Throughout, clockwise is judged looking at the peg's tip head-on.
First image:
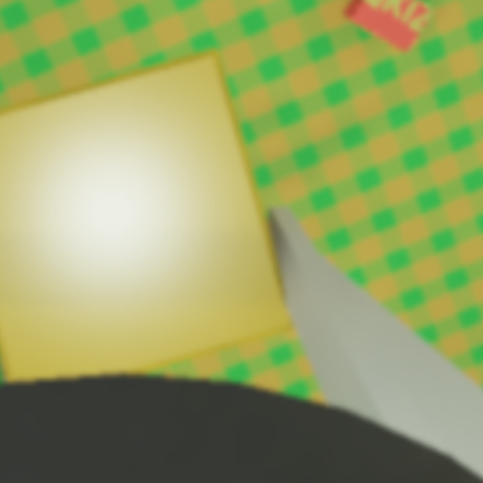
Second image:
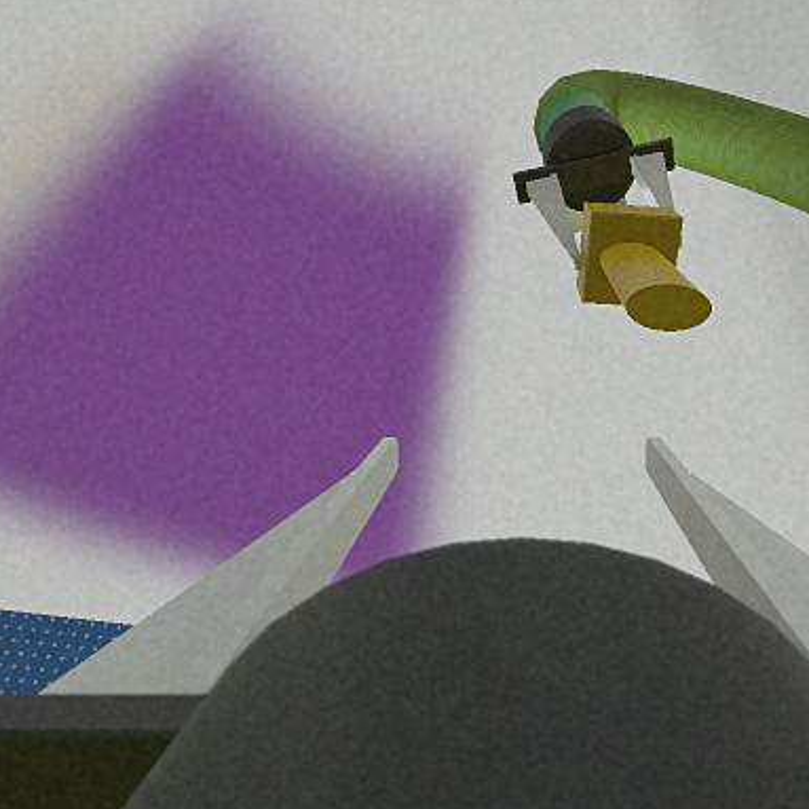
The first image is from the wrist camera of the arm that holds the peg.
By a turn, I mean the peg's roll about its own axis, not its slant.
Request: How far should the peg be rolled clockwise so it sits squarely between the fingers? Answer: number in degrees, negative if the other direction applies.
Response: -16

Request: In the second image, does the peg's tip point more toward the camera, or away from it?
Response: Toward

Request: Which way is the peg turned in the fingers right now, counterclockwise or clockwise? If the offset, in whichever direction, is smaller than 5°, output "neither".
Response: Clockwise
